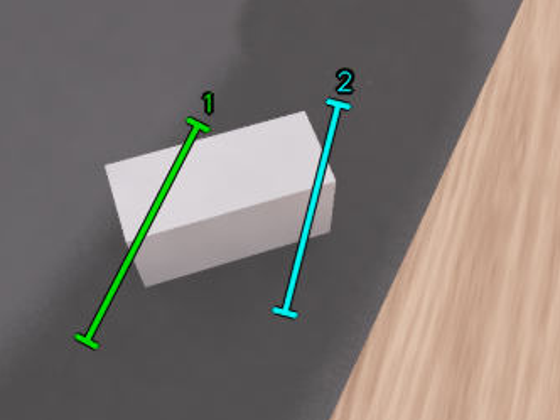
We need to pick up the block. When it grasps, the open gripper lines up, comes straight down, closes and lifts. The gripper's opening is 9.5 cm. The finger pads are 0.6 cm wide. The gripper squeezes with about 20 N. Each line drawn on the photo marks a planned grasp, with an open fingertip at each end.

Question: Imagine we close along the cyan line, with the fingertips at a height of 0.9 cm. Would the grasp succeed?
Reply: No.
